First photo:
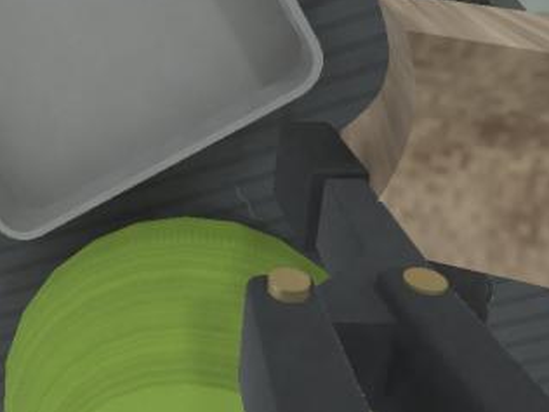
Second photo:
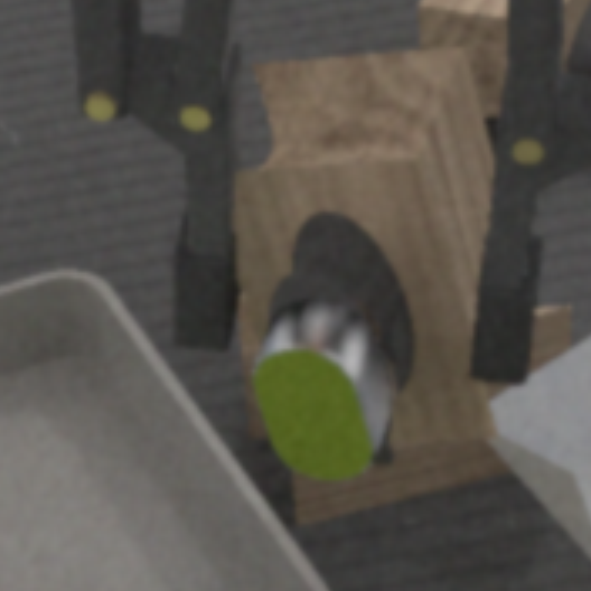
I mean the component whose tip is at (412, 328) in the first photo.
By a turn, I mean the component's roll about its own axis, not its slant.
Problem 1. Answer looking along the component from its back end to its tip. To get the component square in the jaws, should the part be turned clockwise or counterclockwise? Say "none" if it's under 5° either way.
Counterclockwise
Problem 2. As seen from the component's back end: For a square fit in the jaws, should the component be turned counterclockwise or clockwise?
Counterclockwise
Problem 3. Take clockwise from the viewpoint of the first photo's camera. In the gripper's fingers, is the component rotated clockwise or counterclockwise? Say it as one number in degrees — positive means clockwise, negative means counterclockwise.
16.8
